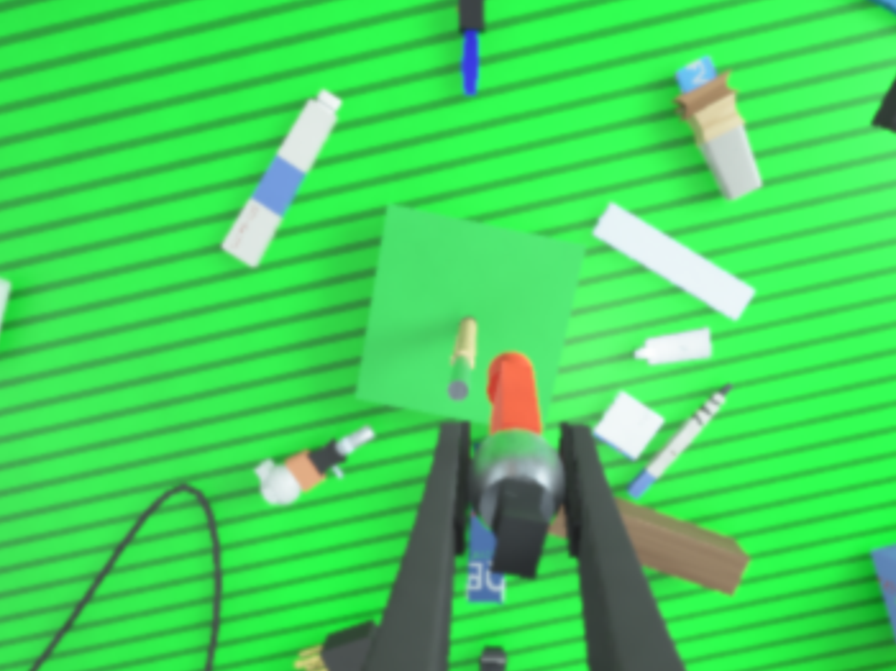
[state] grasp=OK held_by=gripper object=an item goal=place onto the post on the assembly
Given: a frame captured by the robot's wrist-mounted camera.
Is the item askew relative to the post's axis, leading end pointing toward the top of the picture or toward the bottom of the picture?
up

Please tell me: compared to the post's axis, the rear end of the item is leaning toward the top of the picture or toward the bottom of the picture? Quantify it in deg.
down, 7°

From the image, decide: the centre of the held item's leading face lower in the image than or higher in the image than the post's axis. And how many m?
higher, 0.0068 m

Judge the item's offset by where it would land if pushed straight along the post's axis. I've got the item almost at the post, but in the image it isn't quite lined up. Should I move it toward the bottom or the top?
bottom

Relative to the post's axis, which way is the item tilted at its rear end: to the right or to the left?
left

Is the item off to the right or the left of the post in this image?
The right

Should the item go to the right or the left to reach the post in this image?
The left
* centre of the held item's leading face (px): [510, 373]
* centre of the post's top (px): [458, 390]
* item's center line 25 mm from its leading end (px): [512, 415]
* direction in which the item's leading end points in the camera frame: [0.01, -0.33, 0.94]
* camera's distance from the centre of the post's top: 16.0 cm
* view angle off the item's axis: 18°
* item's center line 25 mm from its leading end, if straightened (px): [516, 399]
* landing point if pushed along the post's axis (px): [507, 362]
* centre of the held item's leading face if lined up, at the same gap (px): [456, 404]
